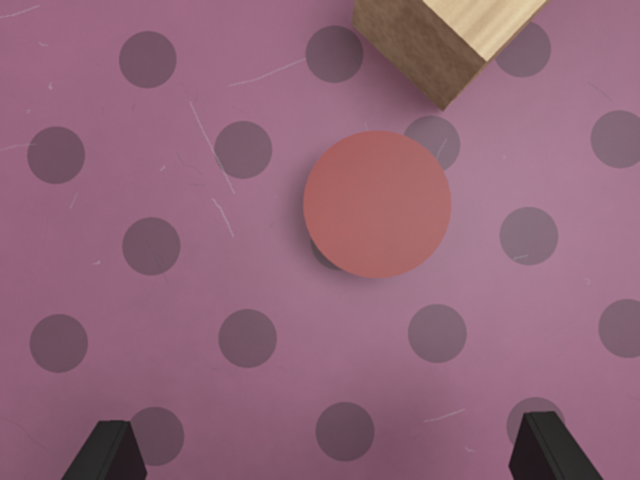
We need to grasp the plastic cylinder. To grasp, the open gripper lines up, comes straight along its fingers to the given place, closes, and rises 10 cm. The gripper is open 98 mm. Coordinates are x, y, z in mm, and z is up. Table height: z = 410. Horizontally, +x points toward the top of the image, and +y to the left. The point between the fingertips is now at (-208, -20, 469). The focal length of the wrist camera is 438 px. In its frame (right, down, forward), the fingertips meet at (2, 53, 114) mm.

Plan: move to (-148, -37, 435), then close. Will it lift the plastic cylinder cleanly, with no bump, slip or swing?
No
